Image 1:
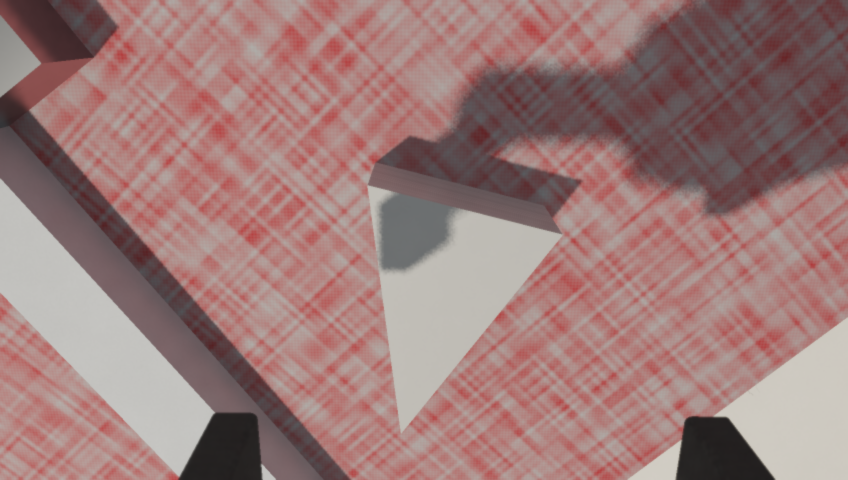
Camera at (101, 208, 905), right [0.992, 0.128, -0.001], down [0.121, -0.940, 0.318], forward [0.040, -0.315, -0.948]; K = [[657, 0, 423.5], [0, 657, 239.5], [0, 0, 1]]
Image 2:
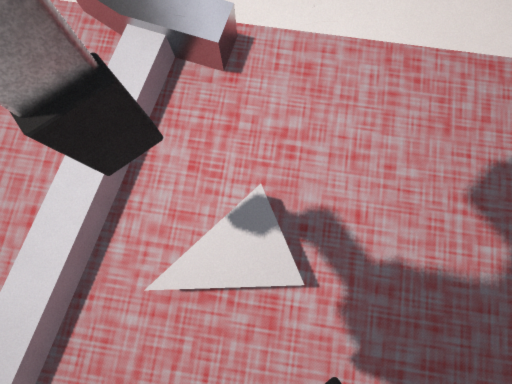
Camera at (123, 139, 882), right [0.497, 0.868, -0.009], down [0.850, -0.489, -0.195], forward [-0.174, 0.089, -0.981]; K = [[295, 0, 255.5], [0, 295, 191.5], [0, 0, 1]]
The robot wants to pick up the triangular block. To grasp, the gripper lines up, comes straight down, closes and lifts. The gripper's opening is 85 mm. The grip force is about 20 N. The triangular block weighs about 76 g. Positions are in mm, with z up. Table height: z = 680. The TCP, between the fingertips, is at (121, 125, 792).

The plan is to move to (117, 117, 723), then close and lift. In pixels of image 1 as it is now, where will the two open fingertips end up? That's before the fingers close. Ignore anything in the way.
(300, 336) and (575, 338)

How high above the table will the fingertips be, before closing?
43 mm

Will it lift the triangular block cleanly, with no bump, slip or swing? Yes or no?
No
